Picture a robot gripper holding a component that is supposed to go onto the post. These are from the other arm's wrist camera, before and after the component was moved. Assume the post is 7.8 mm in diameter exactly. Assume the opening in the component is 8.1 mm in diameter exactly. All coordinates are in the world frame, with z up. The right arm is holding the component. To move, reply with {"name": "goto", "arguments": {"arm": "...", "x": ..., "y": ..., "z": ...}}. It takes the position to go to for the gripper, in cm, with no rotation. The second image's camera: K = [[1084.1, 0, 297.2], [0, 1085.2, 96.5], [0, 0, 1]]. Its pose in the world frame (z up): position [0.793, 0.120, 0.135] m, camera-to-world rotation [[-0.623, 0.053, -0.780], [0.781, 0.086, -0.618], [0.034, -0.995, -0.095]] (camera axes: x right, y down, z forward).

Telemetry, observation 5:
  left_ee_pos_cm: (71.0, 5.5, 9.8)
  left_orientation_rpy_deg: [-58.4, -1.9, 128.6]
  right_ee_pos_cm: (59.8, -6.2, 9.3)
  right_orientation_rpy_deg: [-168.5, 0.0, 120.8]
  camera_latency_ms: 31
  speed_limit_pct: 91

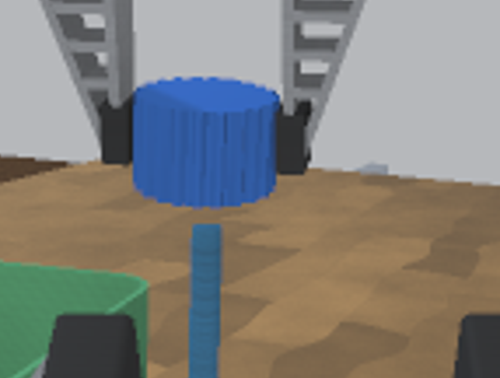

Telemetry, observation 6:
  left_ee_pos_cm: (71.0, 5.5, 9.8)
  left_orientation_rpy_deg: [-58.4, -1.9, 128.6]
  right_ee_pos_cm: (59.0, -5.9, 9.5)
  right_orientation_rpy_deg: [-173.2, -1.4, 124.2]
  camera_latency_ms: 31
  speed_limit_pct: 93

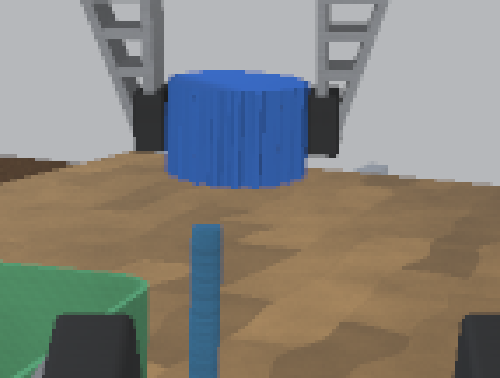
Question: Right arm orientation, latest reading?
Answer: [-173.2, -1.4, 124.2]
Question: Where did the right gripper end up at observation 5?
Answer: (59.8, -6.2, 9.3)
